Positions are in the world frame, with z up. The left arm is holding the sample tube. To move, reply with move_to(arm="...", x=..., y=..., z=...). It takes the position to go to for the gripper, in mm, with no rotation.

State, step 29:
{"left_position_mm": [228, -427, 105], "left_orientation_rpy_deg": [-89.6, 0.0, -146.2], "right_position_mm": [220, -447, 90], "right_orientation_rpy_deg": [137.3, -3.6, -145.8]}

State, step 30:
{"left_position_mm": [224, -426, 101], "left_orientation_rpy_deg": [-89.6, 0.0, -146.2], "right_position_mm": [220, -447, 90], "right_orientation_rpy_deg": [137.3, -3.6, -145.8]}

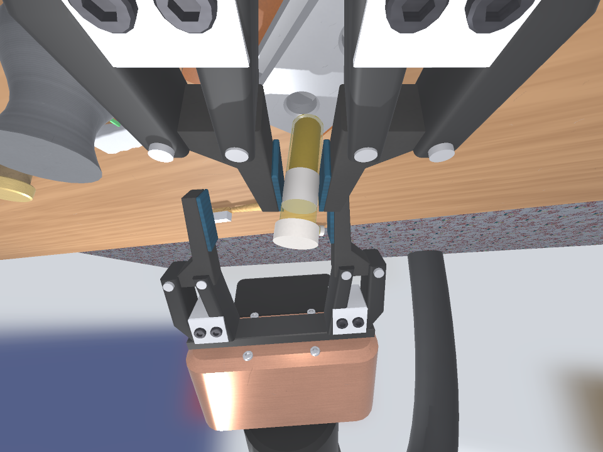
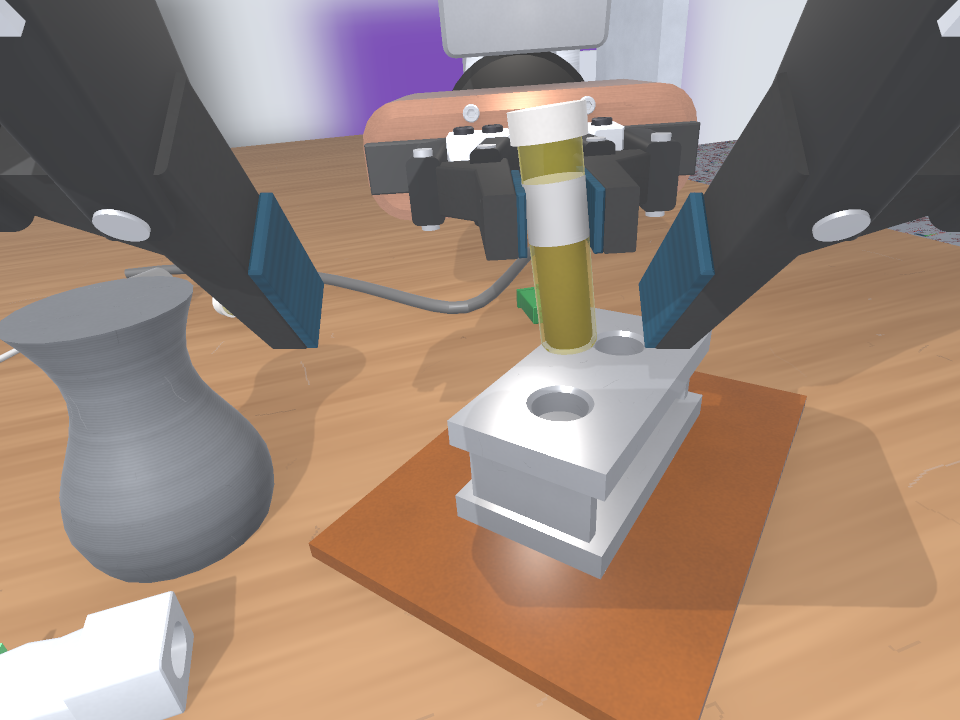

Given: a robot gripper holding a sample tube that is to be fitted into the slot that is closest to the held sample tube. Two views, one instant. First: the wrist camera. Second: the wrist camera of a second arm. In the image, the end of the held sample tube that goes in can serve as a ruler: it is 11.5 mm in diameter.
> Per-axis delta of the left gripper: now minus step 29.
[-4, 1, -4]

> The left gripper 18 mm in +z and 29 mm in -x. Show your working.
Now at [224, -426, 101]
Move by [-29, 0, 18]
x: 224 - 29 = 195
y: -426 + 0 = -426
z: 101 + 18 = 119
Answer: move_to(arm="left", x=195, y=-426, z=119)

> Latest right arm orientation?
[137.3, -3.6, -145.8]

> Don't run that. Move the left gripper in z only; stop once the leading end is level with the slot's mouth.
move_to(arm="left", x=224, y=-426, z=89)
